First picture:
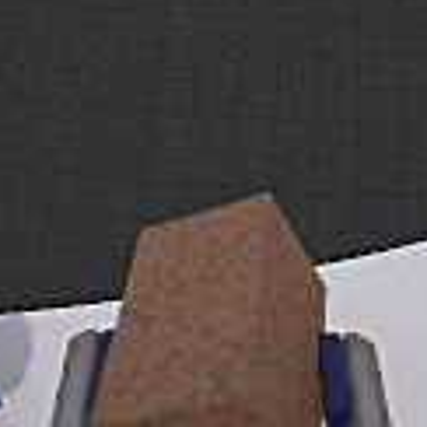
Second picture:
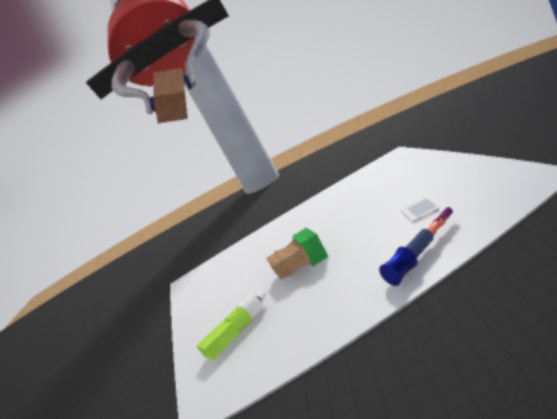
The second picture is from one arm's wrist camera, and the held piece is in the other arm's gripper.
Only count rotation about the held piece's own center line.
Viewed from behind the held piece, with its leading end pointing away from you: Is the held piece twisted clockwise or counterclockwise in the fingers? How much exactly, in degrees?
Counterclockwise, 26 degrees

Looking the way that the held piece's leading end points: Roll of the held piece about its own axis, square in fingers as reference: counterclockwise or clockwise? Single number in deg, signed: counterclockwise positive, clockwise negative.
26

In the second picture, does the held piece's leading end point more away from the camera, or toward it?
Toward
